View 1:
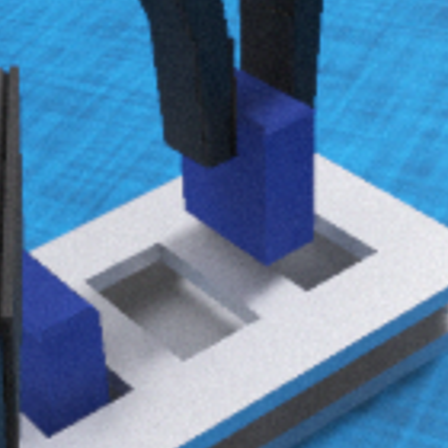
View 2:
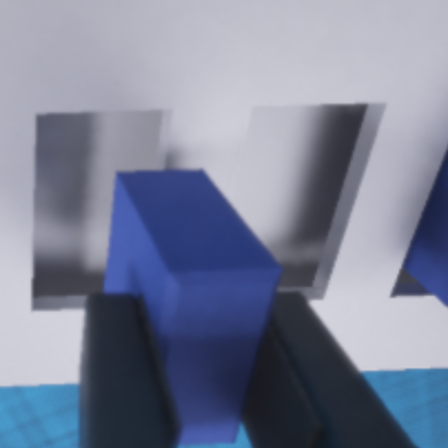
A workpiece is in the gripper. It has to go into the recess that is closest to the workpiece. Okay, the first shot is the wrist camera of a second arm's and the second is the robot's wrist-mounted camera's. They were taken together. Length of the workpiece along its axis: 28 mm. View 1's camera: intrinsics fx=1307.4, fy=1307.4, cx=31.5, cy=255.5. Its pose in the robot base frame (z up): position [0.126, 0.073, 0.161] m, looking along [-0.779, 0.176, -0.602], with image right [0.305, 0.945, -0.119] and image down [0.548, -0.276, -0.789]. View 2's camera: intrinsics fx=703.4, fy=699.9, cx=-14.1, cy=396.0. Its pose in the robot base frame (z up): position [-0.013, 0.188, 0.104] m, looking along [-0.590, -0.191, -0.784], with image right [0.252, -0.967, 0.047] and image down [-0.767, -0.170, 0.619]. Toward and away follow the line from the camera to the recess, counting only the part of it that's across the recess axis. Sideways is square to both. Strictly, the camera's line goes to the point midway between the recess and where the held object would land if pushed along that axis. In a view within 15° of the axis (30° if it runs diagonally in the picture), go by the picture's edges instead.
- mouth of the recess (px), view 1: (287, 235)
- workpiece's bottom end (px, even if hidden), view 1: (247, 229)
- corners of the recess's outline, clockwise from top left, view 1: (200, 220), (269, 184), (379, 251), (306, 292)
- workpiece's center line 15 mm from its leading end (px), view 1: (245, 159)
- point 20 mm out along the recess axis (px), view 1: (287, 142)
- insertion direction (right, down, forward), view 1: [0.12, 0.79, 0.60]
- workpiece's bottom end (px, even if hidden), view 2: (146, 248)
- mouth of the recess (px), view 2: (95, 219)
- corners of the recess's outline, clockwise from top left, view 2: (35, 113), (173, 109), (144, 307), (30, 311)
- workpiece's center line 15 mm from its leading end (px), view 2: (174, 305)
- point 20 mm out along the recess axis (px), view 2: (125, 293)
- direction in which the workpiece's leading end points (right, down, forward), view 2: [-0.05, -0.62, 0.78]
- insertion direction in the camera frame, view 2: [-0.05, -0.62, 0.78]
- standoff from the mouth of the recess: 3.1 mm
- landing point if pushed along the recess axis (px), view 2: (141, 238)
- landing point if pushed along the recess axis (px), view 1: (247, 242)
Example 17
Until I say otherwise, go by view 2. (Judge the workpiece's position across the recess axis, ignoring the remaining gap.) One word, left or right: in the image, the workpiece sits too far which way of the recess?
right
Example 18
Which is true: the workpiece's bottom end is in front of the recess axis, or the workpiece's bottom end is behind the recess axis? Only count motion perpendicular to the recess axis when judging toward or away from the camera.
behind
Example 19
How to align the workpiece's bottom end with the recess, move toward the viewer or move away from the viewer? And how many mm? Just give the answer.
5.8 mm toward
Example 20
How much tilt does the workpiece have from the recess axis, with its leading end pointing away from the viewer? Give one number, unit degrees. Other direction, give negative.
0
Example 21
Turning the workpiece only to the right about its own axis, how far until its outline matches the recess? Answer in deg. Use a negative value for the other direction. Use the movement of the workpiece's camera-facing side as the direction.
0
